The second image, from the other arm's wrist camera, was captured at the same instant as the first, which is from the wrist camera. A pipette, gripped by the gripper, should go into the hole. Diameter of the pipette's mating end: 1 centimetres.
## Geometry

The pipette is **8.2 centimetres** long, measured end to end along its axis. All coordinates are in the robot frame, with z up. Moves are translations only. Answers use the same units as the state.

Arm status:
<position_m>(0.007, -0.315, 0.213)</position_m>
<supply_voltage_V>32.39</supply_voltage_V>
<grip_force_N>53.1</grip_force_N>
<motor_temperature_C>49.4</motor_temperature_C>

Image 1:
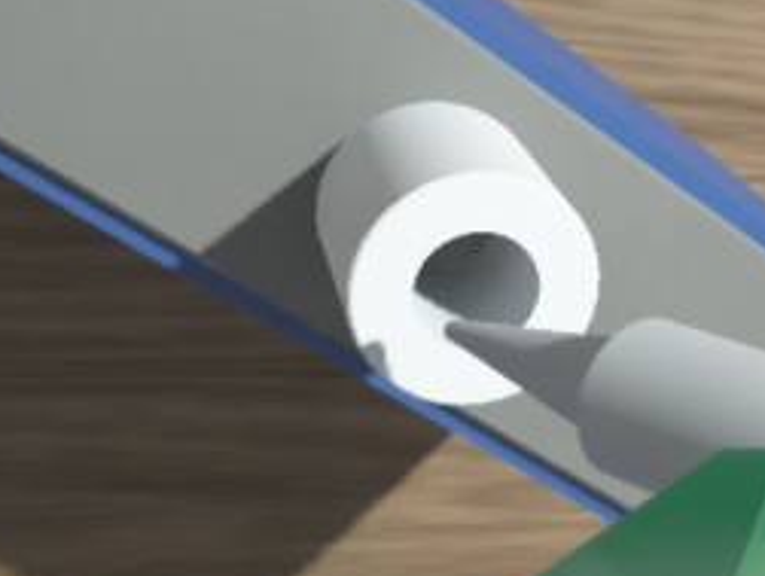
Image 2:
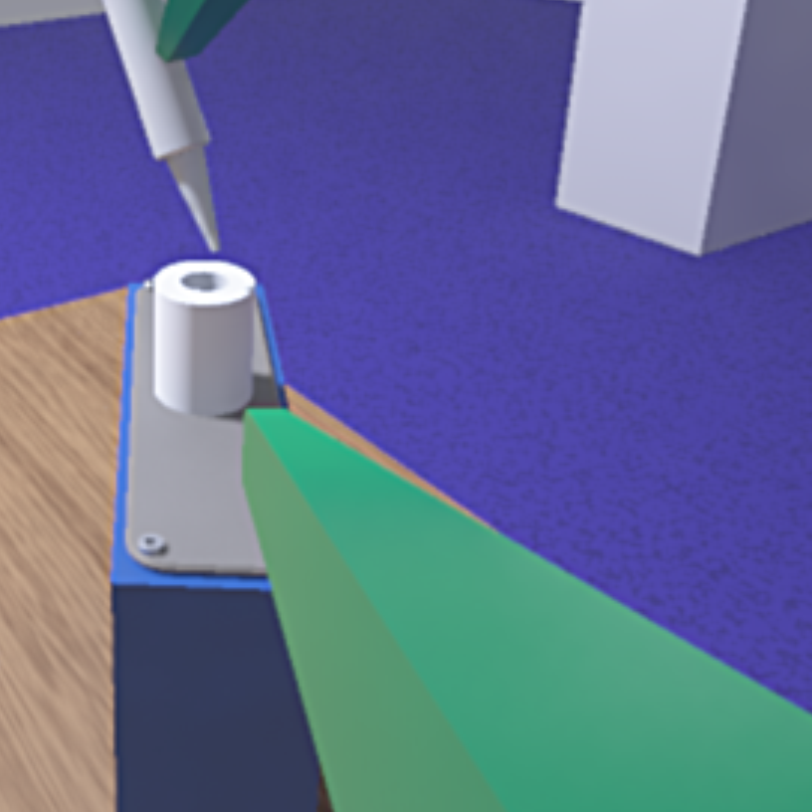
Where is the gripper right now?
(0.007, -0.315, 0.213)
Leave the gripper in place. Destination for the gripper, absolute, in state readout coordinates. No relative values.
(0.007, -0.315, 0.213)
